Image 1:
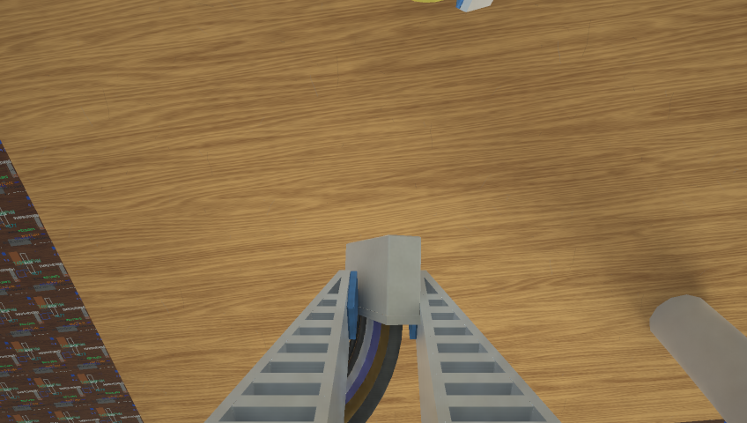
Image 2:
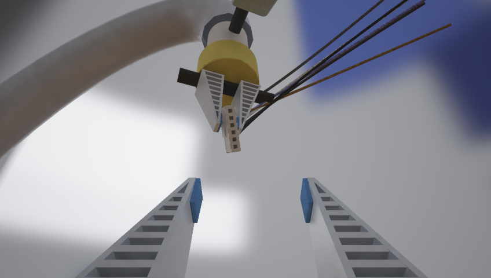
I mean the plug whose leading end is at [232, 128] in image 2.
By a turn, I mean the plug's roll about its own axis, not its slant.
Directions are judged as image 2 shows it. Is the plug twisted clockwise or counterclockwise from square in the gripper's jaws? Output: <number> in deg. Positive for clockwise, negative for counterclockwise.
-20

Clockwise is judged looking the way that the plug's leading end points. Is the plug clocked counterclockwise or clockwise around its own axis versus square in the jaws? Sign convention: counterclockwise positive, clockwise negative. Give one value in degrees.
-20

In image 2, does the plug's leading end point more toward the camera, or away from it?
Toward

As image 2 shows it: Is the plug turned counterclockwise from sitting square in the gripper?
Yes

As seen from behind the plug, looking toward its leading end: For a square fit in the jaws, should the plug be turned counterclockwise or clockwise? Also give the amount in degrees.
Counterclockwise, 20 degrees
